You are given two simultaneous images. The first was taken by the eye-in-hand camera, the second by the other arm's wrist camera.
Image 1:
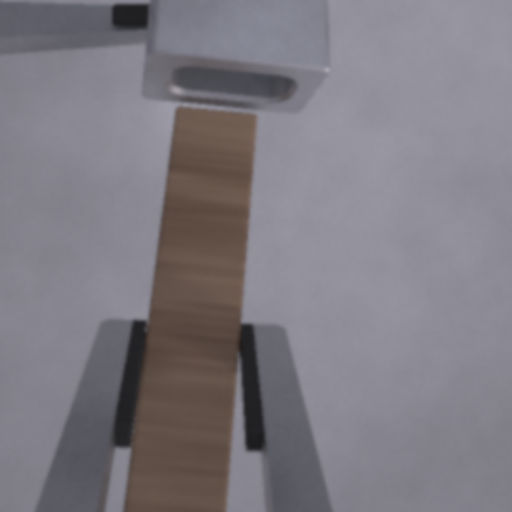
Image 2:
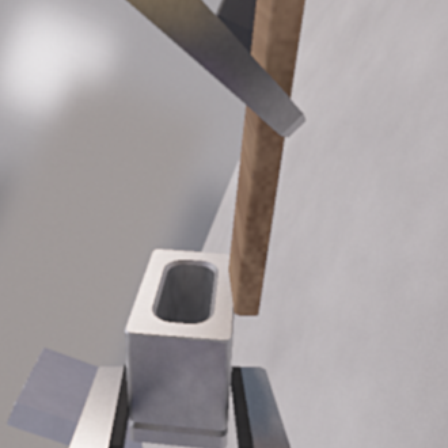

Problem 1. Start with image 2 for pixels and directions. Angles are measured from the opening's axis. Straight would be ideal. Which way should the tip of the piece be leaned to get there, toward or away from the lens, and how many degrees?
Toward the lens, 3°

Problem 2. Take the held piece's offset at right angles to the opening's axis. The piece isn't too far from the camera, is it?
No, it isn't.

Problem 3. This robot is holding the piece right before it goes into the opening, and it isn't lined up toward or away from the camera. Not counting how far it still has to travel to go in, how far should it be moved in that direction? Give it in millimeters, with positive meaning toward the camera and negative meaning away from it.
-1 mm

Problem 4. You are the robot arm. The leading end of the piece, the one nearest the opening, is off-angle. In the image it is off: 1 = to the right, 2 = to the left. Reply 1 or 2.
2

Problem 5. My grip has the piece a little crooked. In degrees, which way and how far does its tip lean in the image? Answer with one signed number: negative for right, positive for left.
3°

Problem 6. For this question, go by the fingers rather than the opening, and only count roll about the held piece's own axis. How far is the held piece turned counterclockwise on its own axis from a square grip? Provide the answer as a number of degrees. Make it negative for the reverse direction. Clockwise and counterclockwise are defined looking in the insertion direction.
0

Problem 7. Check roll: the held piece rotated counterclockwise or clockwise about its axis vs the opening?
counterclockwise

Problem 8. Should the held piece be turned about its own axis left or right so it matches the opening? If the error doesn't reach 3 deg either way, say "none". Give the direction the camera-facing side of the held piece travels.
left
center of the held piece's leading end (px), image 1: (216, 113)
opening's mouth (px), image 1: (231, 86)
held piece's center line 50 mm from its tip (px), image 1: (188, 378)
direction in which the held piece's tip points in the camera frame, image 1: [0.10, -0.92, 0.37]
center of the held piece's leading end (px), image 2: (242, 291)
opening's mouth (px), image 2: (187, 288)
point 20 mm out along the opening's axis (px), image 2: (187, 206)
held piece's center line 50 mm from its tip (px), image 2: (271, 59)
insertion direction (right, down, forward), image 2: [-0.01, 0.92, 0.39]
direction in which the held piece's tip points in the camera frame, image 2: [-0.05, 0.89, 0.44]
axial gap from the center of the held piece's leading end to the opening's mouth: 1 mm
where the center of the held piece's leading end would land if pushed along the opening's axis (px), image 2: (242, 294)
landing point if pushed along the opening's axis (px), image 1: (216, 110)

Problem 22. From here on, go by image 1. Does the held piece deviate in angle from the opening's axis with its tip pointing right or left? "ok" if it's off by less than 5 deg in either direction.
ok

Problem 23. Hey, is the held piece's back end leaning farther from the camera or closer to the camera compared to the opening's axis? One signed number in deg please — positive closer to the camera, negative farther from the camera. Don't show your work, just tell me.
-2
